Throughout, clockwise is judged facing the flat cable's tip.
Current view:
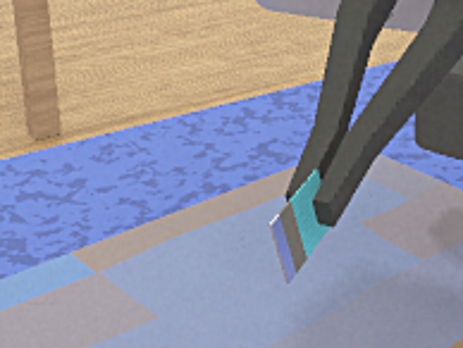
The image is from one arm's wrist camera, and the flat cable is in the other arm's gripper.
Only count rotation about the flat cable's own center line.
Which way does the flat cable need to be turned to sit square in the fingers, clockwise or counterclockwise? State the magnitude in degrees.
clockwise, 13.6°
